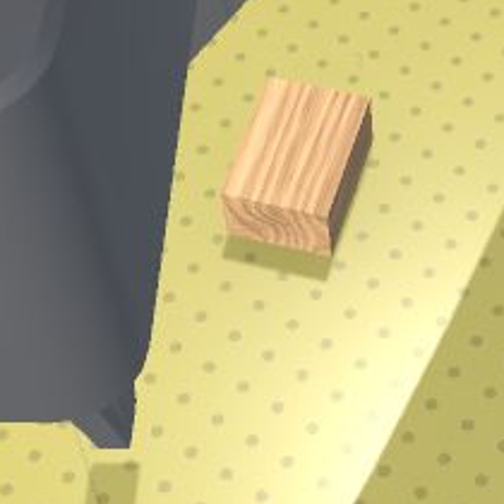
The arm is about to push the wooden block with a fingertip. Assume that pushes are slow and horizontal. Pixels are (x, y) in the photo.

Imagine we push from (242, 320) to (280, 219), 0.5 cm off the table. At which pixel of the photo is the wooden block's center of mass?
(299, 165)

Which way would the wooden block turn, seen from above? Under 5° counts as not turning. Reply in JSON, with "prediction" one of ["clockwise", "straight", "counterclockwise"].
{"prediction": "straight"}
